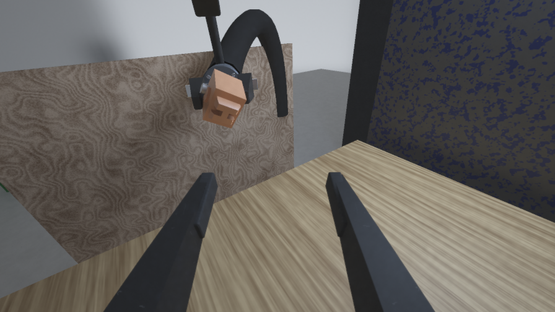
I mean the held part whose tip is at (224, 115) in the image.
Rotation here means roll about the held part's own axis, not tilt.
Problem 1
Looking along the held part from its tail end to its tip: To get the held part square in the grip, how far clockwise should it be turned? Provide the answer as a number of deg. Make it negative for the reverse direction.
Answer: 31

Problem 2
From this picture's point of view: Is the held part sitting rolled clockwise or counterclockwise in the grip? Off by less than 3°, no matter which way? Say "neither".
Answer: Clockwise

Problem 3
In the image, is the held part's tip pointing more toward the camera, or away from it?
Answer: Toward
